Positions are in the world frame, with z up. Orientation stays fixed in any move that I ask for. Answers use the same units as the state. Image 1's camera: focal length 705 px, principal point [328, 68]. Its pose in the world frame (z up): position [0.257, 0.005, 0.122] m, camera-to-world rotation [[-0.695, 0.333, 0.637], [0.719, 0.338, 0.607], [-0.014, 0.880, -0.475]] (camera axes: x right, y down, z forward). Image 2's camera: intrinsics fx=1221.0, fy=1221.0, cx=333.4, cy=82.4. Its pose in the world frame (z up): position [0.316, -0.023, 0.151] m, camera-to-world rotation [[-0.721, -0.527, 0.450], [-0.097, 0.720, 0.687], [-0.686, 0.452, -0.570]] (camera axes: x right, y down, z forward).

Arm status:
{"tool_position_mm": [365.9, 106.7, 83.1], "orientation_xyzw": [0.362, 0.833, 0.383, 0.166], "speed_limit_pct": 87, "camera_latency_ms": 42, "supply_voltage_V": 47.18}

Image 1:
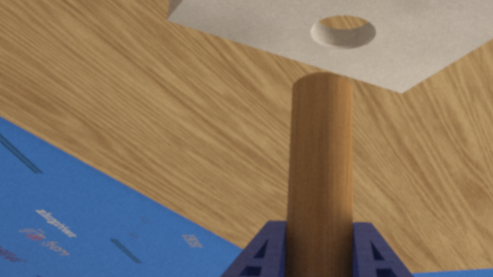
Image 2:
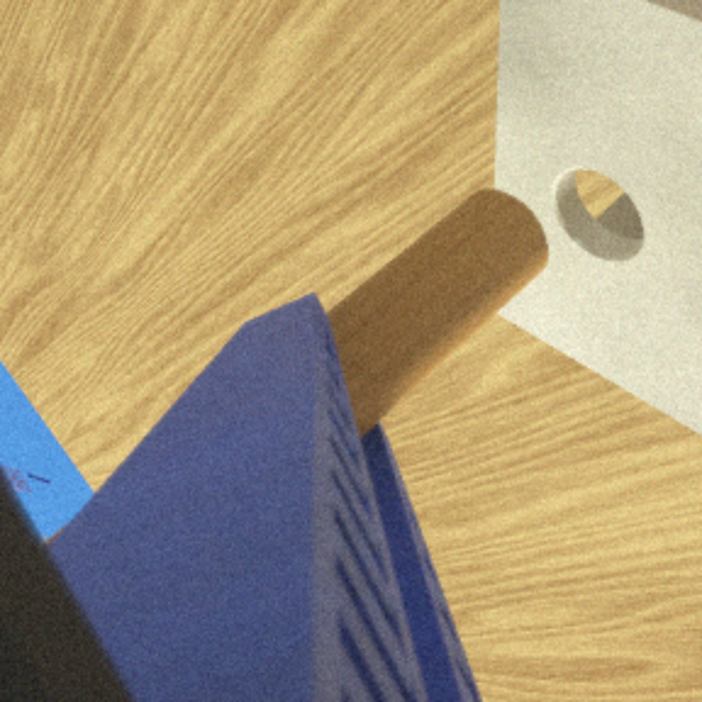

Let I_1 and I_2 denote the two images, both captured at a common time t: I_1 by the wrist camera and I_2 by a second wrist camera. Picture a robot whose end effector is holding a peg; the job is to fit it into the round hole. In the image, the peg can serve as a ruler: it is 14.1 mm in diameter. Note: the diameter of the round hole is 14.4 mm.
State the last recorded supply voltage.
47.18 V

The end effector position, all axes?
[365.9, 106.7, 83.1]

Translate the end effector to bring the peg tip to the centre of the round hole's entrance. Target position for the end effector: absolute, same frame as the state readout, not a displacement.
[359.3, 107.0, 72.0]
